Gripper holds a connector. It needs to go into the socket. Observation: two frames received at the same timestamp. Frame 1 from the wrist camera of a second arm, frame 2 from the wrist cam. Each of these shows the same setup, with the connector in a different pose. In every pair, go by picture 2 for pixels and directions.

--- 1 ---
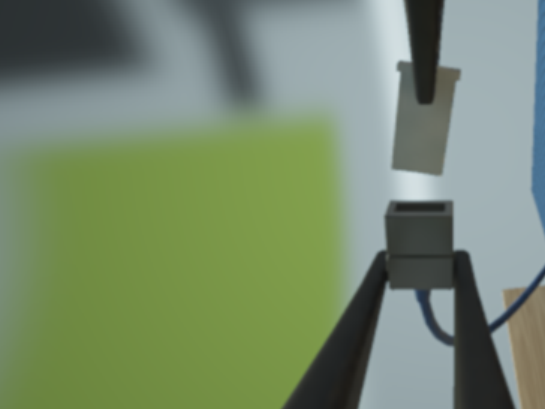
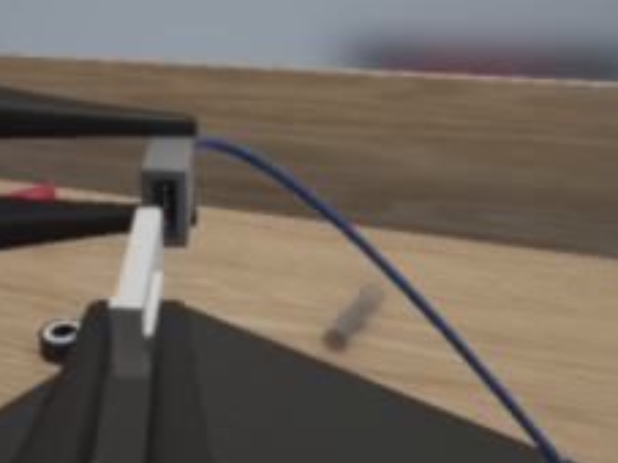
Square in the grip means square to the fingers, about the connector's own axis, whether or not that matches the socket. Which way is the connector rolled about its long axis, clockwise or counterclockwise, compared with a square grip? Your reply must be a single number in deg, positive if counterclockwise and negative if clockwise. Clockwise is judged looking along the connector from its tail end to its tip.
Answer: 1
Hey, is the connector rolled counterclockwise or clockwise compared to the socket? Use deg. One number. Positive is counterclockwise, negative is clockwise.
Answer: 0
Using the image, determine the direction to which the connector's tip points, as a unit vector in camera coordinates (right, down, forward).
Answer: [0.07, -0.45, 0.89]

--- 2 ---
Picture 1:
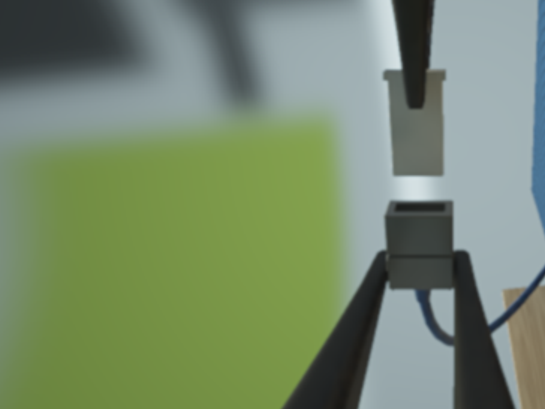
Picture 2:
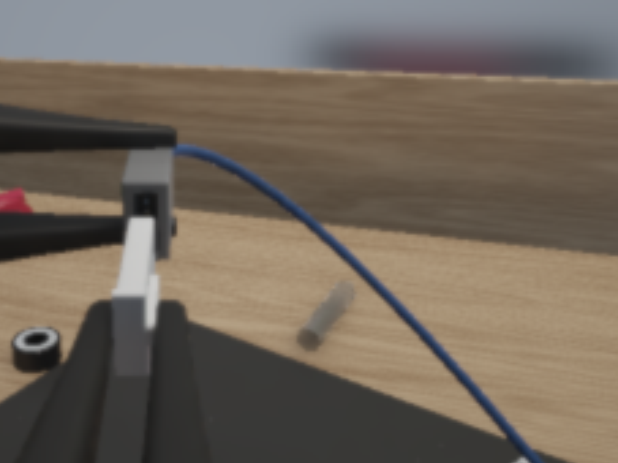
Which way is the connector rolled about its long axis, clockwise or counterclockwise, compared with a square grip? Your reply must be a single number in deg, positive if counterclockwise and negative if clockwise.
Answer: 0
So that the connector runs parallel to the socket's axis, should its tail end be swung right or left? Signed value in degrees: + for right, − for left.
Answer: 0
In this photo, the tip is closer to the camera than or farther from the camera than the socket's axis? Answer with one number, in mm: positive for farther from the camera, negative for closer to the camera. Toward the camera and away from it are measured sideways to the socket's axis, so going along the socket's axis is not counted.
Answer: 0
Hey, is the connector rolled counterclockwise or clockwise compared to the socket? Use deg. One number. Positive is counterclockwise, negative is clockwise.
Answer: 0
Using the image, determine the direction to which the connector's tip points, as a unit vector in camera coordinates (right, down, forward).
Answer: [0.00, -0.32, 0.95]
